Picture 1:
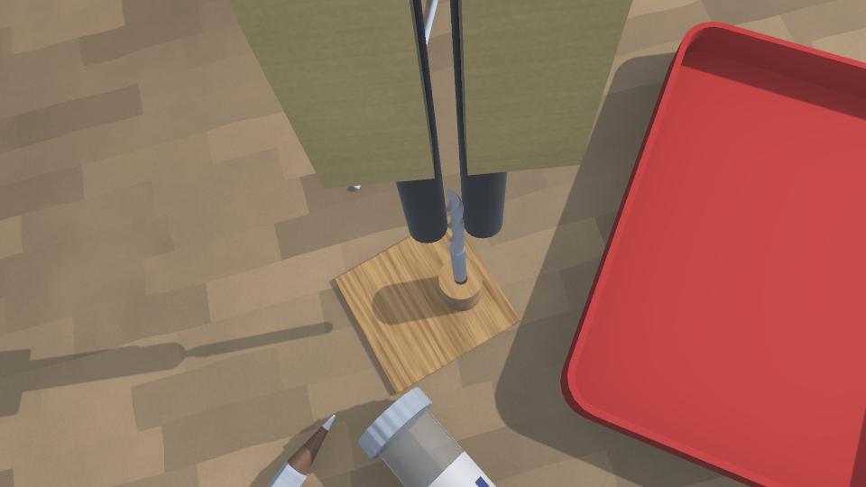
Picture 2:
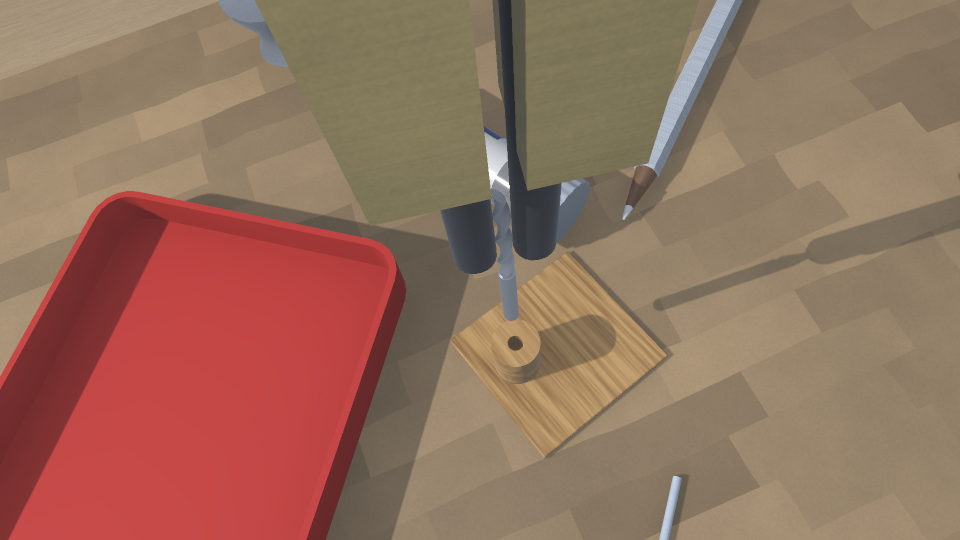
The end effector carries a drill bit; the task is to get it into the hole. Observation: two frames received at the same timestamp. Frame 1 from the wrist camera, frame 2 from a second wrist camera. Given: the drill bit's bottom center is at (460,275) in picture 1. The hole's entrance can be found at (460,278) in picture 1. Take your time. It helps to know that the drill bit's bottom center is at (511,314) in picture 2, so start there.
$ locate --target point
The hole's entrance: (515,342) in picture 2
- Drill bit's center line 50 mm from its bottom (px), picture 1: (455,222)
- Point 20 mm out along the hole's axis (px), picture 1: (459,261)
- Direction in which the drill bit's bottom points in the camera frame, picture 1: [0.07, 0.31, 0.95]
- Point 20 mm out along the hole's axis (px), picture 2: (513,320)
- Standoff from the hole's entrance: 15.6 mm
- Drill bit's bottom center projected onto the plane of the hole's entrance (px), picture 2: (513,332)
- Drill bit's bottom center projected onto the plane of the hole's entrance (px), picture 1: (461,287)
